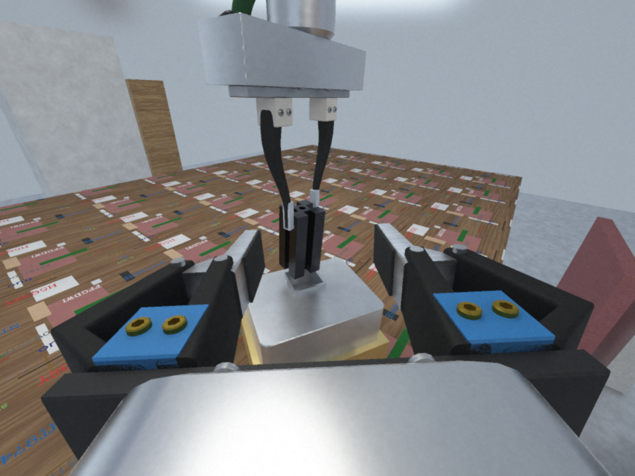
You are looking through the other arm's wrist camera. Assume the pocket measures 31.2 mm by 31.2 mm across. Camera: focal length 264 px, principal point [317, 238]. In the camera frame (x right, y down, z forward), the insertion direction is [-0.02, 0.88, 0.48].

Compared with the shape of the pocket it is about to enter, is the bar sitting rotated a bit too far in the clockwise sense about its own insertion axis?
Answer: No
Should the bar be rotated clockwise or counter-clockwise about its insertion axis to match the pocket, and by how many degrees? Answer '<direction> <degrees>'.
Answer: clockwise 12.6
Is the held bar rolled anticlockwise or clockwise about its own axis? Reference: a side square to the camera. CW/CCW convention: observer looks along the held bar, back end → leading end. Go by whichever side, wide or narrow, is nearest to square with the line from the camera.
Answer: Anticlockwise
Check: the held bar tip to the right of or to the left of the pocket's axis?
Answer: Left
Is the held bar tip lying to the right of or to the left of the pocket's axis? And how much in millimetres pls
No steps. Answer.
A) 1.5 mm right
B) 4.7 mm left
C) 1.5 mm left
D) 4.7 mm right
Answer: B
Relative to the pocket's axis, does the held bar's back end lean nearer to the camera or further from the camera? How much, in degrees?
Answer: Nearer, 2.0°
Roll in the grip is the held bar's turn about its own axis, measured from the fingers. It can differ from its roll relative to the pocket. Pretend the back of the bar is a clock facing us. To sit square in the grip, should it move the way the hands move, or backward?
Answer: It should move backward, 19.0°.
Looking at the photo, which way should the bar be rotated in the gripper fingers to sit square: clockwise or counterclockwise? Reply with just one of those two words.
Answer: counterclockwise
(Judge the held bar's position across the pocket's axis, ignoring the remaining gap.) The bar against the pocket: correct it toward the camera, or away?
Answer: toward the camera
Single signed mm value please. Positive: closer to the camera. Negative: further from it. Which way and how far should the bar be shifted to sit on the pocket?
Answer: 2.6
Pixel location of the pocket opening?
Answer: [303, 277]
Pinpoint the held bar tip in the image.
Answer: [299, 266]
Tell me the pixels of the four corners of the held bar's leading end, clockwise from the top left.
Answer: [278, 263], [302, 255], [319, 269], [294, 279]
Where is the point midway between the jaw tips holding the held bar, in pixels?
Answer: [302, 220]
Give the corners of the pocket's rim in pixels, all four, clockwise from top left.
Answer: [284, 272], [311, 266], [323, 282], [294, 290]
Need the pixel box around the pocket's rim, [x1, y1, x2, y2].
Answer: [284, 266, 323, 290]
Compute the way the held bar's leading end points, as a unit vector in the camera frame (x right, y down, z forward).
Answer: [-0.08, 0.86, 0.51]
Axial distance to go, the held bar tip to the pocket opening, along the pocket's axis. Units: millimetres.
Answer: 11.6 mm
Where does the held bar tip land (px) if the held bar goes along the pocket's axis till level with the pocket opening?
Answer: [299, 275]
